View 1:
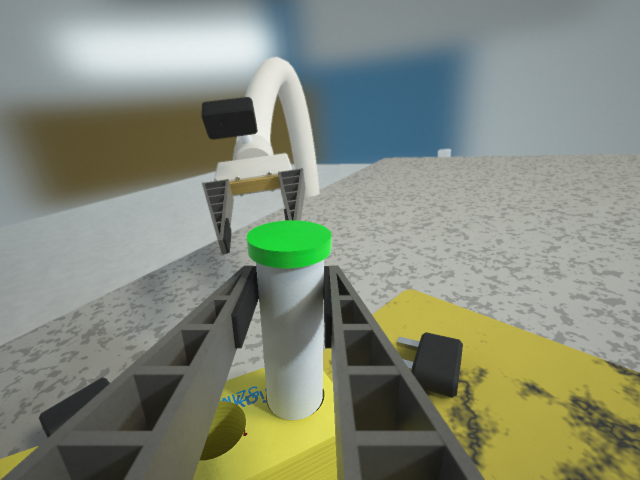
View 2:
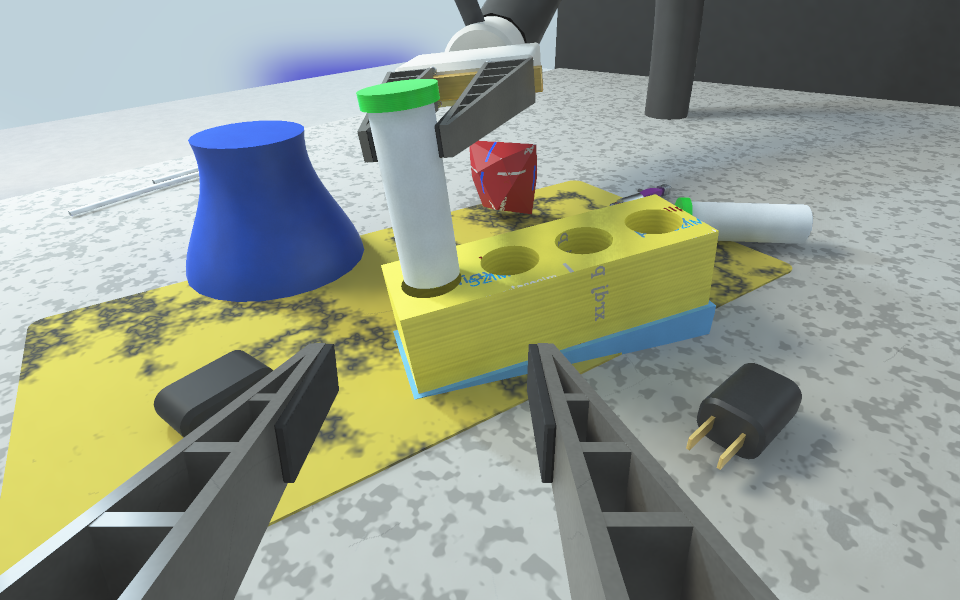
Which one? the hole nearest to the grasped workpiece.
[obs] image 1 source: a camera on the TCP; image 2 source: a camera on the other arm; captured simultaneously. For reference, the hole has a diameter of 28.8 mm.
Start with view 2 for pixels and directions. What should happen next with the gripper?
Swing the grasped workpiece's rear end 3.0° closer to the camera, pivoting on its tip. Shift the grasped workpiece 1 mm left and 2 mm closer to the camera. Then guide it straight in.
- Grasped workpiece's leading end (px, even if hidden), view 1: (295, 396)
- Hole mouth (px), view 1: (295, 394)
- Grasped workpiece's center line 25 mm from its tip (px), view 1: (293, 356)
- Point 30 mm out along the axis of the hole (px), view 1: (293, 343)
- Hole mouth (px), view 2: (431, 281)
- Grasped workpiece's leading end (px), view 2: (432, 276)
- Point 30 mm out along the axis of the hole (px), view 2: (419, 223)
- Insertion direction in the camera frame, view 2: [0.12, 0.83, 0.55]
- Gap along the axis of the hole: 1 mm
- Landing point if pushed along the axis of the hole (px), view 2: (432, 278)
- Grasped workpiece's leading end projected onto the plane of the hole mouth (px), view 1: (295, 398)

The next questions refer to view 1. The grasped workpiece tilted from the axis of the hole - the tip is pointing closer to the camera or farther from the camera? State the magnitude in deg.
3.1° farther

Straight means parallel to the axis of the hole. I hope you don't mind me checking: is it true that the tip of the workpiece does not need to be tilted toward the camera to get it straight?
No

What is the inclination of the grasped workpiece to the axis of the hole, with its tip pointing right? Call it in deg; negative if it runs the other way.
0.0

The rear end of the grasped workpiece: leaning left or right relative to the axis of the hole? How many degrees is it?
0.0°
